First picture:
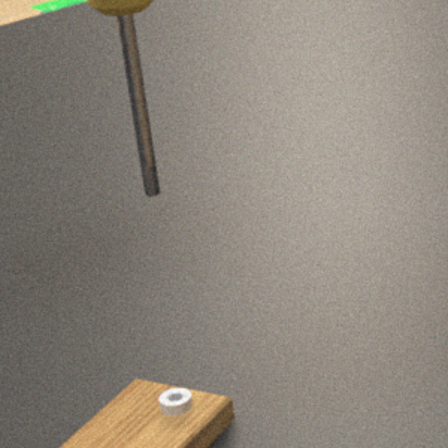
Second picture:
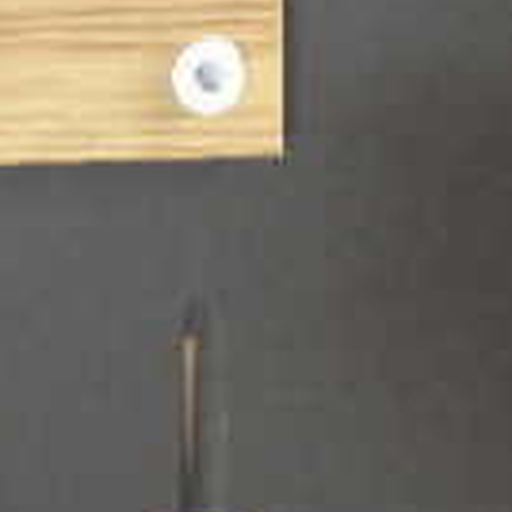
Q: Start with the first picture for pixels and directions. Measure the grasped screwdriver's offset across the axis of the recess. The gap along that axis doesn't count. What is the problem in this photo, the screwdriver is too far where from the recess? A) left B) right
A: B
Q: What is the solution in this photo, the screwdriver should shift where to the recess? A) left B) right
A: A
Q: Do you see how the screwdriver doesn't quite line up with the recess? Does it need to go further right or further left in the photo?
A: It needs to go further left.
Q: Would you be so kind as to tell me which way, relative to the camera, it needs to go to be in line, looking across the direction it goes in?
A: Away from the camera
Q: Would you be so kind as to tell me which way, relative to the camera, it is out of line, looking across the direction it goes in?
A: Toward the camera
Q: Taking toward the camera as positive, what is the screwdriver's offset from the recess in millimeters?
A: 1.5 mm
